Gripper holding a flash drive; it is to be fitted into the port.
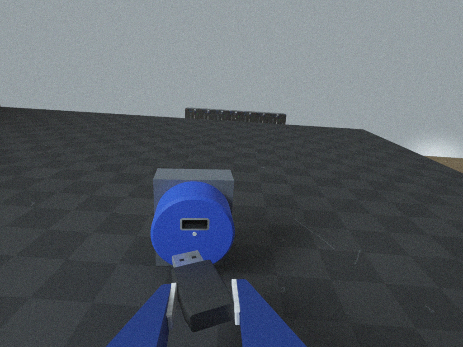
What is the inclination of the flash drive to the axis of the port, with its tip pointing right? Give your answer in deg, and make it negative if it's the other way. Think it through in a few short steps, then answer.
Tip at [185, 257]
30 mm back along its center line: [203, 296]
If it were straight, that would be at [182, 308]
The difference has a component of 21.0 px right
At about 2.86 px/mm, that's 21.0 / 2.86 = 7.3 mm
Its back end leans asin(7.3 / 30) = 14° that way, so its tip points left
So: -14
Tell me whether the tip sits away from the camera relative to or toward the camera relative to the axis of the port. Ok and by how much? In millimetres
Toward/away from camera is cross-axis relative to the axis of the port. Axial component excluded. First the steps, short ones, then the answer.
Tip at [185, 257], port at [194, 224]
Gap along the axis ≈ 12.9 mm
Pushed straight in, it lands at [186, 241]
Its miss has a component of 17.1 px away from the camera
Scale that way ≈ 1.81 px/mm
Offset = 17.1 / 1.81 = 9.4 mm
So: away, 9.4 mm
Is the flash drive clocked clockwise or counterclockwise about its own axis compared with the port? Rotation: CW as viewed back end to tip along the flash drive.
counterclockwise
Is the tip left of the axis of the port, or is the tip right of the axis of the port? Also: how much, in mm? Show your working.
Tip at [185, 257], port at [194, 224]
Gap along the axis ≈ 12.9 mm
Pushed straight in, it lands at [186, 241]
Its miss has a component of 7.9 px left
Scale that way ≈ 2.08 px/mm
Offset = 7.9 / 2.08 = 3.8 mm
So: left, 3.8 mm
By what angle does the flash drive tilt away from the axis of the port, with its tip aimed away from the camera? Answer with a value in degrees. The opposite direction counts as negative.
7
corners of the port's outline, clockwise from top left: [181, 219], [207, 219], [207, 228], [181, 228]
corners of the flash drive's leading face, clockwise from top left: [171, 255], [198, 249], [198, 258], [172, 264]
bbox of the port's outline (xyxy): [181, 219, 207, 228]
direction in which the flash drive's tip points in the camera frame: [-0.35, -0.21, 0.91]
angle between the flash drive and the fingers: 19°
